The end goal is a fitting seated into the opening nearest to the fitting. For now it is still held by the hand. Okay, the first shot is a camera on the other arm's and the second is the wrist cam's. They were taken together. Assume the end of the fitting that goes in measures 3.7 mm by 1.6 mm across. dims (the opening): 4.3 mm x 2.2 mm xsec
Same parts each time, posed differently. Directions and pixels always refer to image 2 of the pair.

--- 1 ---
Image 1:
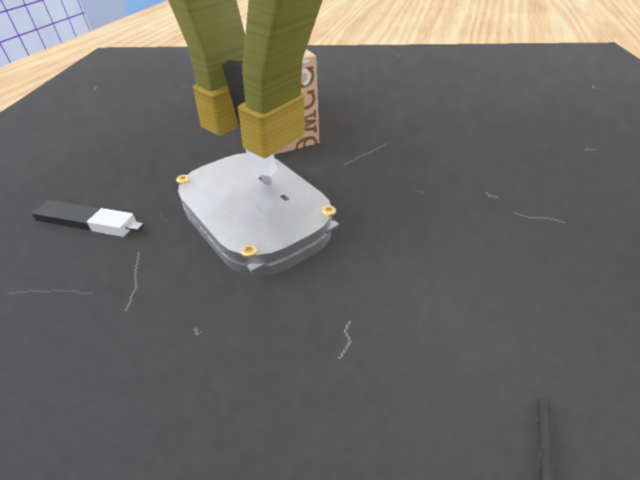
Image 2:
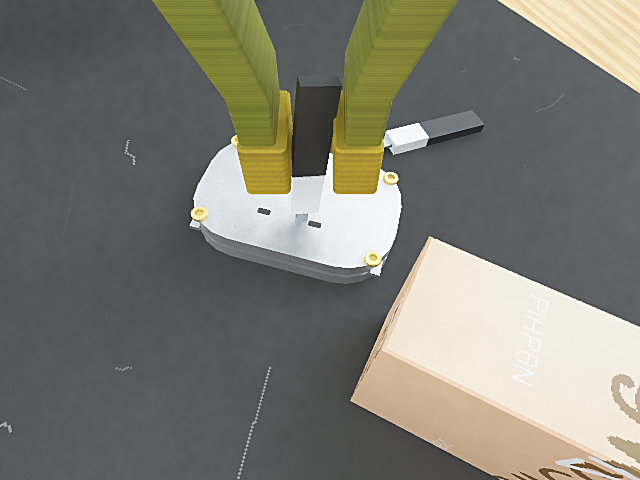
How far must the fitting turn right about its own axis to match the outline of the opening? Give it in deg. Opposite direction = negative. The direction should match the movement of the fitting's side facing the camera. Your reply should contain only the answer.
-27

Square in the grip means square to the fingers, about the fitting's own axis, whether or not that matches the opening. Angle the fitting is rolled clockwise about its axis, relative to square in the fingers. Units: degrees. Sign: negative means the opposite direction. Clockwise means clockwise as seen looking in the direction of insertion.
-12

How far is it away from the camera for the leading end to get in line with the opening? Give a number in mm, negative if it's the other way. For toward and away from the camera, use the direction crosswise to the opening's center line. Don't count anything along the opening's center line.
-1
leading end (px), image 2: x=301, y=220
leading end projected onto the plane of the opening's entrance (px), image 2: x=301, y=220

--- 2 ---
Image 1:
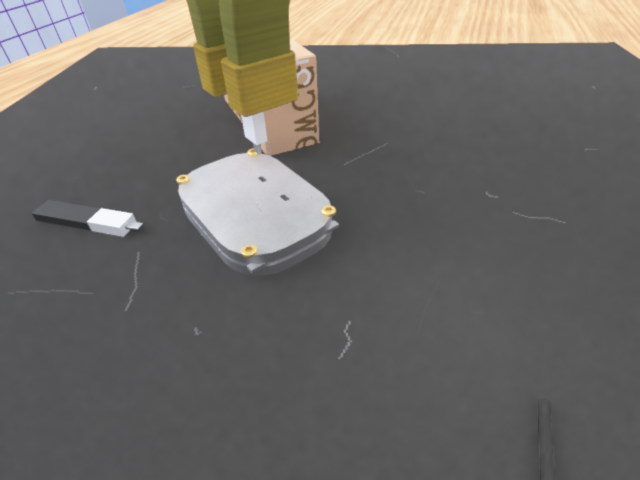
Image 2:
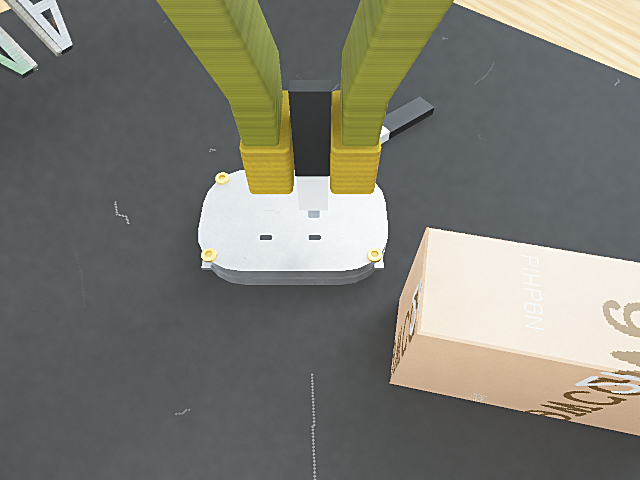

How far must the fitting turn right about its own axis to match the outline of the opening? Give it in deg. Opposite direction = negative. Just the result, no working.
0

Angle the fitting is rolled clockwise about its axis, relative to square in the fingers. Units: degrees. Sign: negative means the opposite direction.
0

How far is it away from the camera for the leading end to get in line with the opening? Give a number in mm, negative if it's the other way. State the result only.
0
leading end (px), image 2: x=313, y=215
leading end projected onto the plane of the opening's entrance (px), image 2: x=314, y=237

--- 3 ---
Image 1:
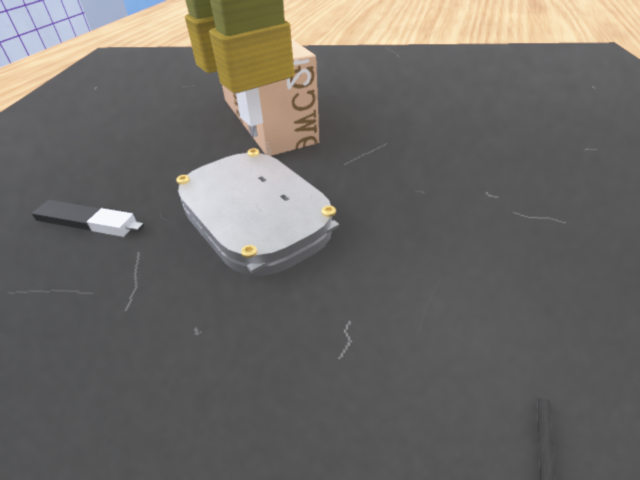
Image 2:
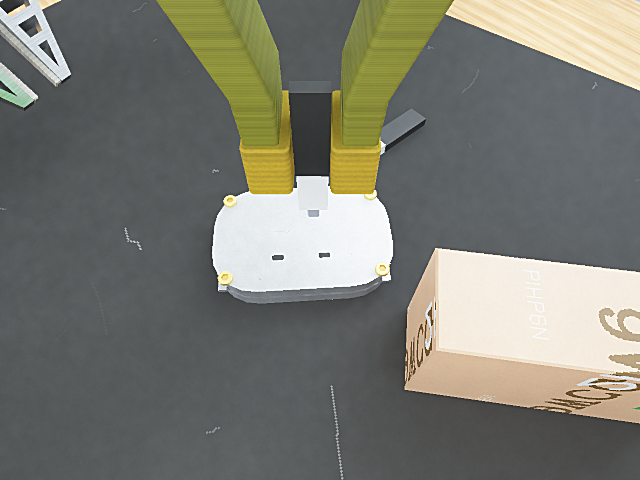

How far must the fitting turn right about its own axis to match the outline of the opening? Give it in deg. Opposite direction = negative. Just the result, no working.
4

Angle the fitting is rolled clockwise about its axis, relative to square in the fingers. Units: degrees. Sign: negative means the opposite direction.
0

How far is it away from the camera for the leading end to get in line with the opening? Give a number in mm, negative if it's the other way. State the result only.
-2
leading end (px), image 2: x=313, y=214
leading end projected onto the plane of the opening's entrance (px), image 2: x=314, y=250
